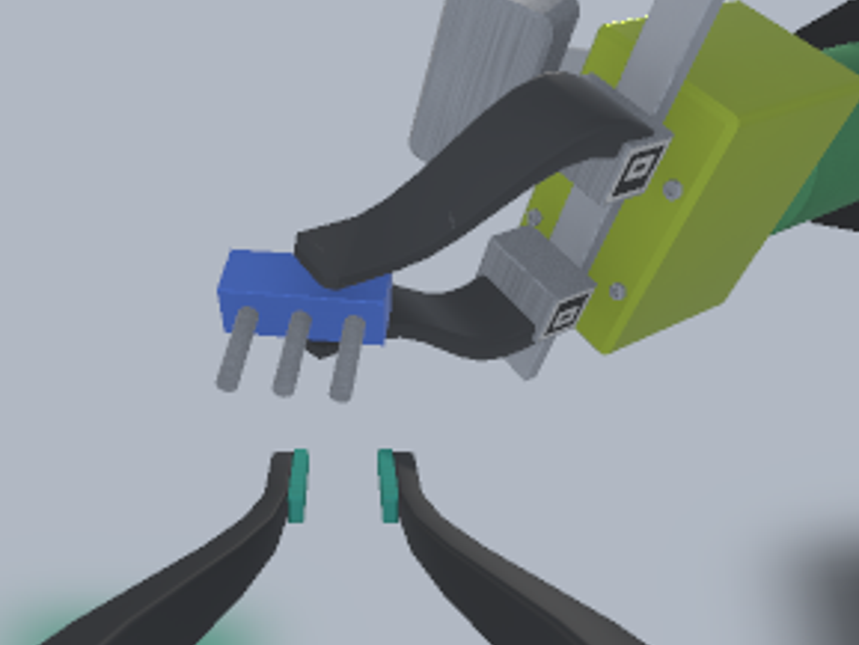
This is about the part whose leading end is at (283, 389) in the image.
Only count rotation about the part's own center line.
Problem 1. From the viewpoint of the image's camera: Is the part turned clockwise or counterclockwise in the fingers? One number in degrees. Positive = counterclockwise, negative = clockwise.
12
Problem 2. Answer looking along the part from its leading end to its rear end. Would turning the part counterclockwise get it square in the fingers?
no
